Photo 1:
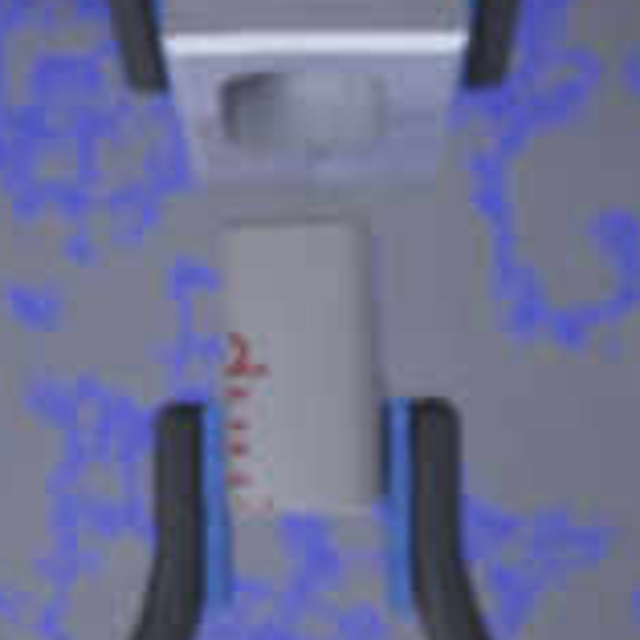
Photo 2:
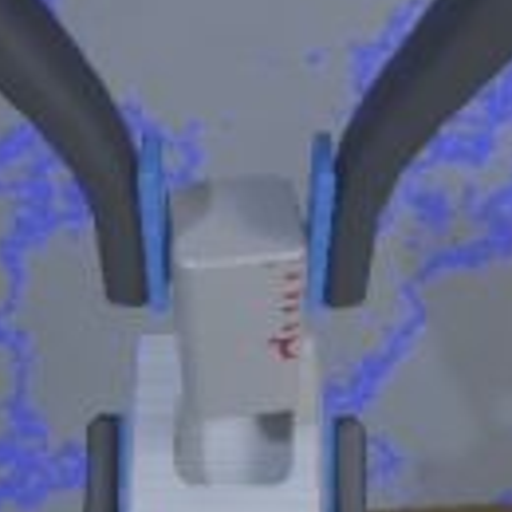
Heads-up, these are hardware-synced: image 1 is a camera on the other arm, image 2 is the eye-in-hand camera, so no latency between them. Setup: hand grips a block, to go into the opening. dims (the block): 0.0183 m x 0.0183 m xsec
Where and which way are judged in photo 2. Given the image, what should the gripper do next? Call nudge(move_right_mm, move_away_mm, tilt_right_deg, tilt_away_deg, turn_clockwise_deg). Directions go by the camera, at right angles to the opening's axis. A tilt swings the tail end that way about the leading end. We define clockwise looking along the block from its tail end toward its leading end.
nudge(-0.2, -3.4, 1, -12, 9)
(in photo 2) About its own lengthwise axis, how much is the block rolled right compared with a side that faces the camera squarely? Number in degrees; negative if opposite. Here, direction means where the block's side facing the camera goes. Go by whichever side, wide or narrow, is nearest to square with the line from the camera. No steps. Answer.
+7.9
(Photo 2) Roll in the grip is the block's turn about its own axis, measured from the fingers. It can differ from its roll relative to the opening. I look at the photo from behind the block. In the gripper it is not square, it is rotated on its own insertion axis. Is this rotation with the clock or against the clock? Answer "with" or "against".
against
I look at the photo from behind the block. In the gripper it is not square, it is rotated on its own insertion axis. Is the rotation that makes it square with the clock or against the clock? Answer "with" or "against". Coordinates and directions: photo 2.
with
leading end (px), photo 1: (303, 231)
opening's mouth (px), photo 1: (303, 114)
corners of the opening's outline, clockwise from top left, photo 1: (213, 74), (391, 72), (381, 150), (228, 152)
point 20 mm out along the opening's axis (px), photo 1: (304, 260)
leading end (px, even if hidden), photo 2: (235, 374)
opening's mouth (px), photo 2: (234, 431)
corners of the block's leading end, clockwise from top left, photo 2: (178, 342), (278, 331), (296, 409), (190, 421)
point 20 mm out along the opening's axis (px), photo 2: (234, 378)
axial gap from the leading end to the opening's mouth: 15 mm
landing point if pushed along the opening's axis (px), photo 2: (235, 413)
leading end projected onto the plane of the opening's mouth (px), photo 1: (302, 126)
